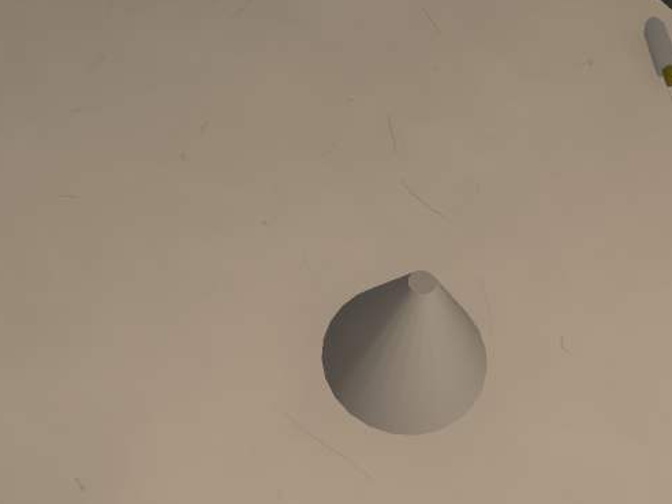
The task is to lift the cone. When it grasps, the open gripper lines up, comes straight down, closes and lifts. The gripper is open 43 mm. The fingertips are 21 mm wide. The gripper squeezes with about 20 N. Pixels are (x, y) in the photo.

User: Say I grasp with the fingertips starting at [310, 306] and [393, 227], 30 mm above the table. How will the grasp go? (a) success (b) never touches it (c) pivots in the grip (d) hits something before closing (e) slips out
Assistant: b
